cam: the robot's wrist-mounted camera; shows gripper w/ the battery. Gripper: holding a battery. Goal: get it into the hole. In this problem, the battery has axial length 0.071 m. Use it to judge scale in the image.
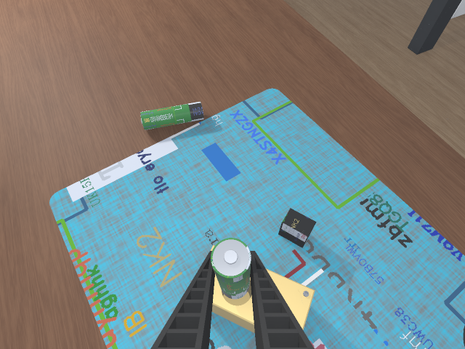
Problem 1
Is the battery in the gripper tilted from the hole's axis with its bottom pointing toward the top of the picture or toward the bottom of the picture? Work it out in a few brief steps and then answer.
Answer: Bottom at (234, 283)
50 mm back along its center line: (232, 266)
If it were straight, that would be at (235, 261)
The difference has a component of 5.2 px toward the bottom of the picture
At about 1.73 px/mm, that's 5.2 / 1.73 = 3.0 mm
Its tail end leans asin(3.0 / 50) = 3° that way, so its bottom points toward the top of the picture
=> Up
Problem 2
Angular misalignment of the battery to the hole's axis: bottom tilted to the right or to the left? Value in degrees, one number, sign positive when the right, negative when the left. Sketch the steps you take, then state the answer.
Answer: Bottom at (234, 283)
50 mm back along its center line: (232, 266)
If it were straight, that would be at (235, 261)
The difference has a component of 3.2 px to the left
At about 1.74 px/mm, that's 3.2 / 1.74 = 1.8 mm
Its tail end leans asin(1.8 / 50) = 2° that way, so its bottom points to the right
=> 2
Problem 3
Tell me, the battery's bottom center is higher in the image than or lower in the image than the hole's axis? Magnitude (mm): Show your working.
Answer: Bottom at (234, 283), hole at (237, 289)
Gap along the axis ≈ 8.8 mm
Pushed straight in, it lands at (234, 286)
Its miss has a component of 2.3 px toward the top of the picture
Scale that way ≈ 1.41 px/mm
Offset = 2.3 / 1.41 = 1.6 mm
=> 1.6 mm higher
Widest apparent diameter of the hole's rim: 32 px
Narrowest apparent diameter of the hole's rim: 31 px
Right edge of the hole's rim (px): (252, 289)
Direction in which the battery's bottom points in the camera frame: [0.04, 0.50, 0.86]
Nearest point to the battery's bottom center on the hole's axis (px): (237, 285)
